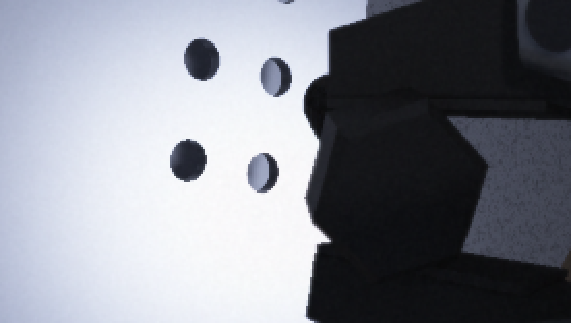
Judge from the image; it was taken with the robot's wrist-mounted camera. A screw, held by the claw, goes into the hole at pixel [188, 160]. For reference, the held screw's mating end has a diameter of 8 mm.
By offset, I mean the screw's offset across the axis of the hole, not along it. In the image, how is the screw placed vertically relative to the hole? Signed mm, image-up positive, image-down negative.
+10.1 mm
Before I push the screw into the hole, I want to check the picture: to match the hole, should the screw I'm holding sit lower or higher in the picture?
lower
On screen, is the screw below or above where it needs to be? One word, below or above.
above
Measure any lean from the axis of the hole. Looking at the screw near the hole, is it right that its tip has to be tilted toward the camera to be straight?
Yes
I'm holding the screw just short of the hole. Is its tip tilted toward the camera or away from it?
Away from the camera.
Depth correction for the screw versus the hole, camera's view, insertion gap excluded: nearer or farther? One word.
farther
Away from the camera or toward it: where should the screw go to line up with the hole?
Away from it
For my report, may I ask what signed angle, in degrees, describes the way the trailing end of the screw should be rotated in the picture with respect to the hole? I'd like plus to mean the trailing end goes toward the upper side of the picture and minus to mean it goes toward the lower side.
+12°
